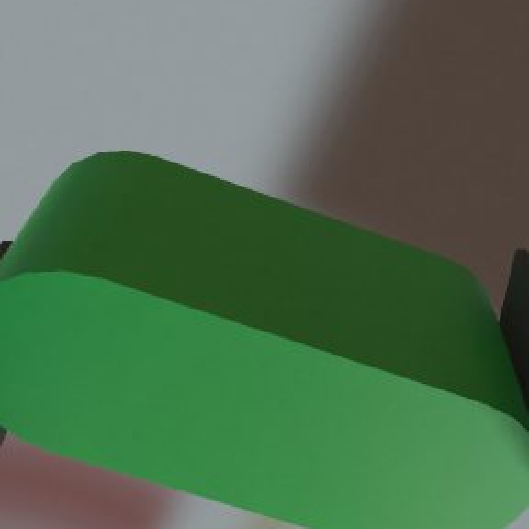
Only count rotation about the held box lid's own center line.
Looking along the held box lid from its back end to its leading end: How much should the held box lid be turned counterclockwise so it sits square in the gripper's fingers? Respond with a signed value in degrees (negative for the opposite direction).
19

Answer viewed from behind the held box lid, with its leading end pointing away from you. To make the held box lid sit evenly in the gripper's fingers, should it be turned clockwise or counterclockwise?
Counterclockwise

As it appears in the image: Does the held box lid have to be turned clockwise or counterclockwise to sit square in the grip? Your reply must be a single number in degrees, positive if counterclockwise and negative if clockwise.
19

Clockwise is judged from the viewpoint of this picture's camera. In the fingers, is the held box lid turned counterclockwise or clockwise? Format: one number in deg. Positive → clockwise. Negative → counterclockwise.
19
